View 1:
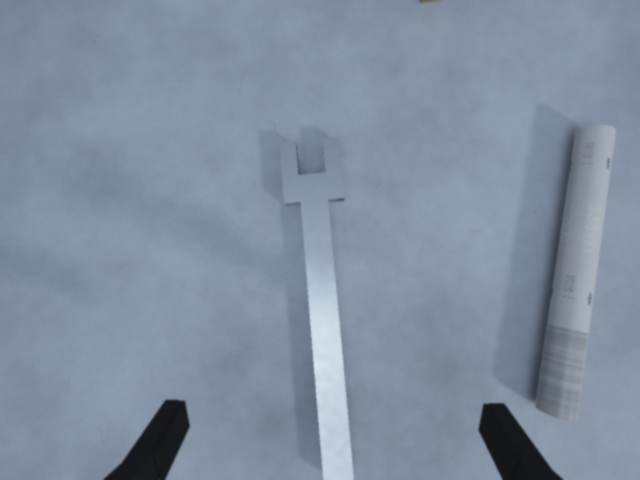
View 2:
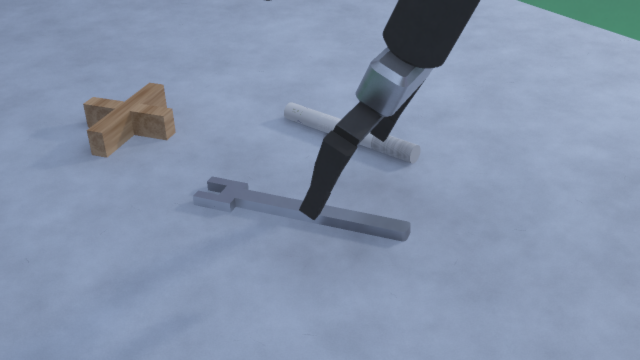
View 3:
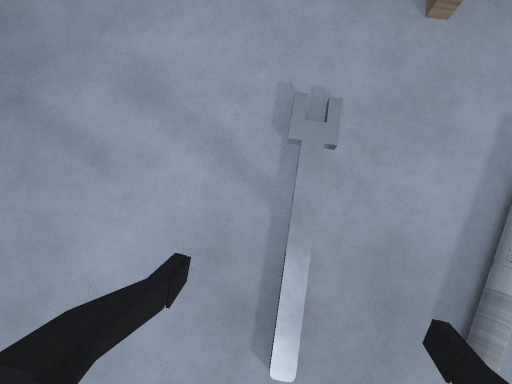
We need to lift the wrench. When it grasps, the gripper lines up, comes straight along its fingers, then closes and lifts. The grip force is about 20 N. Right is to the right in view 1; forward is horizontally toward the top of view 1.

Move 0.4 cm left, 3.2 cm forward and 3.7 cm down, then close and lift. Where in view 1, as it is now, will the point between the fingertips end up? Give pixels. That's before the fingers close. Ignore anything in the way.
(322, 313)

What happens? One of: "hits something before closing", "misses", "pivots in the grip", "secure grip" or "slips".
secure grip
